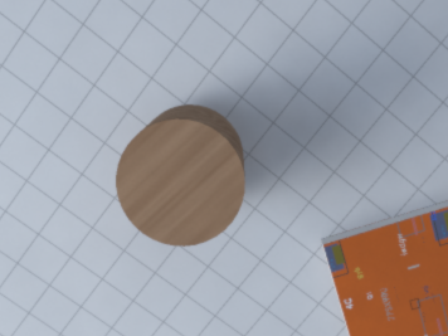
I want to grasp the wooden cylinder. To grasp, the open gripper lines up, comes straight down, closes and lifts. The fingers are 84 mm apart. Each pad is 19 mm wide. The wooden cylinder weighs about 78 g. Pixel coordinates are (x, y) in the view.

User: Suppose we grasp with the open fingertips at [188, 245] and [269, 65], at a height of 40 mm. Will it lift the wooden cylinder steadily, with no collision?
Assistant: Yes
